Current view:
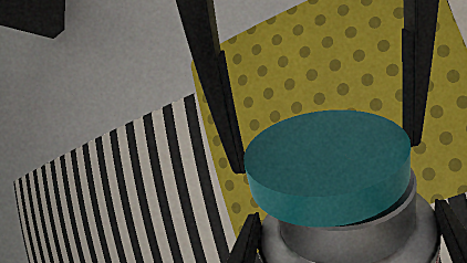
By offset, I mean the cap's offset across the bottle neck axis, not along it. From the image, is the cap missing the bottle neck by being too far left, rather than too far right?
Yes
